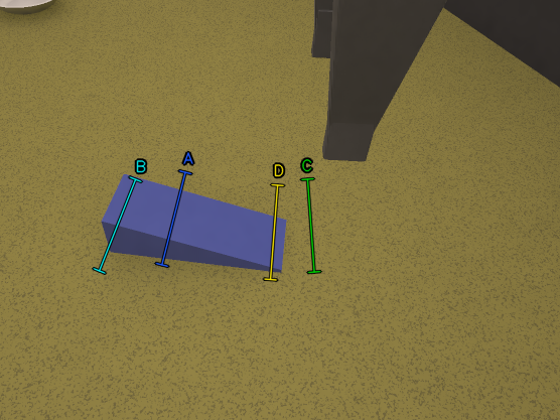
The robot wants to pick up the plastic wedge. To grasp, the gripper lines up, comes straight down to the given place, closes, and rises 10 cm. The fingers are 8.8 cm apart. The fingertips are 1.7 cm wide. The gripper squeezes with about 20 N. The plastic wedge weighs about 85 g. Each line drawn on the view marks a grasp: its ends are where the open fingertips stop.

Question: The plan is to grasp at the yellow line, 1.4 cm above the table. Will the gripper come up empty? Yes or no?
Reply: Yes
